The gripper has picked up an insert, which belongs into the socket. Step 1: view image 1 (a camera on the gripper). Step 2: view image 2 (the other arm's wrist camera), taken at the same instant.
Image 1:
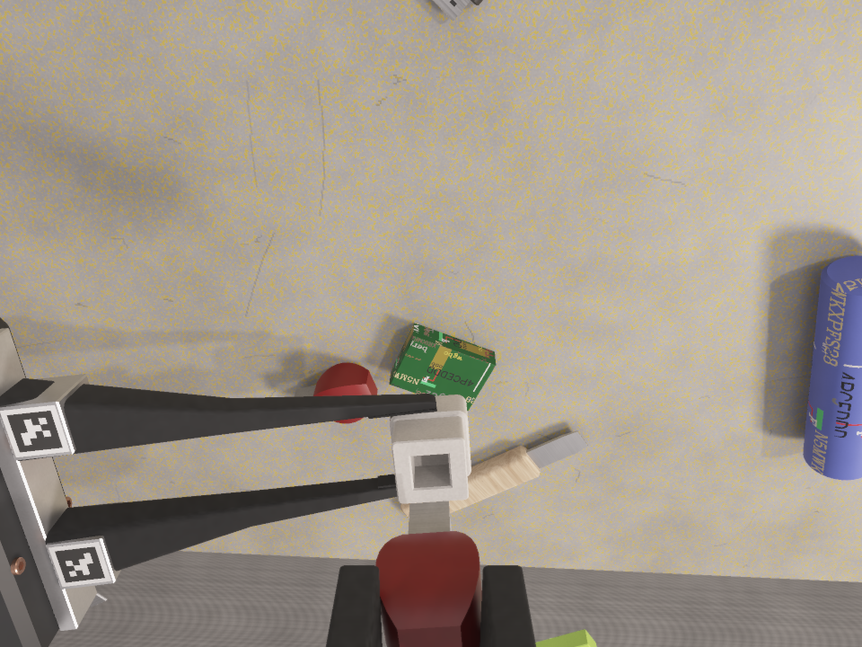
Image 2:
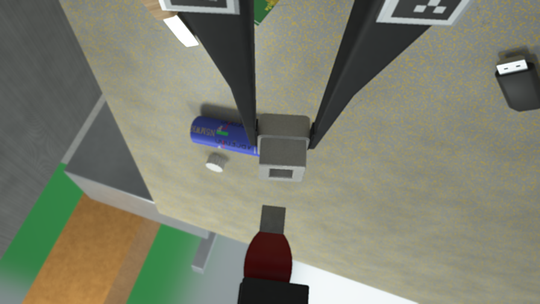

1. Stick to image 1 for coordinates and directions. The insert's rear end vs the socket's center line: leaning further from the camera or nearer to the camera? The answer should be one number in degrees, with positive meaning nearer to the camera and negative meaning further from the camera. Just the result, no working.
-3

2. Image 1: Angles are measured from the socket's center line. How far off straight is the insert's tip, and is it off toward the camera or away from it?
3°, toward the camera

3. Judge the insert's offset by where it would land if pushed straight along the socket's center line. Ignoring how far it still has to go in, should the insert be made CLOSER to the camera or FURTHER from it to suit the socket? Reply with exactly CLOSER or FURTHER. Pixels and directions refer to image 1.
CLOSER

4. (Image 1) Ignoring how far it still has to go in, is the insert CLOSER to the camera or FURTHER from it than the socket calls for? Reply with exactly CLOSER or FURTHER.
FURTHER

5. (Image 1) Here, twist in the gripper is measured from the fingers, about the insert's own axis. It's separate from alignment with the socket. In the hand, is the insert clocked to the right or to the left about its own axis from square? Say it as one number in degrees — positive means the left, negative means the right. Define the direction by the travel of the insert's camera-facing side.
+5

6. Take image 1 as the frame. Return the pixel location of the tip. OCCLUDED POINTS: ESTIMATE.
(430, 517)

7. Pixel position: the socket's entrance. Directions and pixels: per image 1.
(430, 472)

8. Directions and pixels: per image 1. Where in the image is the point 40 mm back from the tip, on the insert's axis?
(430, 645)

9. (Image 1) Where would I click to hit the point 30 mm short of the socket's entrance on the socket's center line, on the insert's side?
(429, 540)

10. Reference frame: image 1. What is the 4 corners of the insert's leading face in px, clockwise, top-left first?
(410, 503), (448, 500), (450, 530), (414, 532)

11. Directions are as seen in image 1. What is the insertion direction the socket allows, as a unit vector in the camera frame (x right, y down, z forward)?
[0.01, -0.34, 0.94]

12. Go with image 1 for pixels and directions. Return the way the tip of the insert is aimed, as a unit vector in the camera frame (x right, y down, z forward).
[0.00, -0.39, 0.92]

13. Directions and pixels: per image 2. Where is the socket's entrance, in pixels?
(281, 173)

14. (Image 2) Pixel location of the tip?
(273, 208)

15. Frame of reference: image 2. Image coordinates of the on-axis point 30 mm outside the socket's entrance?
(278, 237)

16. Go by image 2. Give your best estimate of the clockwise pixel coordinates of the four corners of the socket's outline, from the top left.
(270, 168), (293, 170), (292, 178), (269, 176)

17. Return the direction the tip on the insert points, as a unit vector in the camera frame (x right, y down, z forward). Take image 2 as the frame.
[0.11, -0.91, 0.41]

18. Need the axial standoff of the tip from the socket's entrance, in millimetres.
17.2 mm

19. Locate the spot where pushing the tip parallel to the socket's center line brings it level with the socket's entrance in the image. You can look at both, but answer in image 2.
(275, 173)

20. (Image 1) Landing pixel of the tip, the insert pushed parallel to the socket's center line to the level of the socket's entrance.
(431, 480)
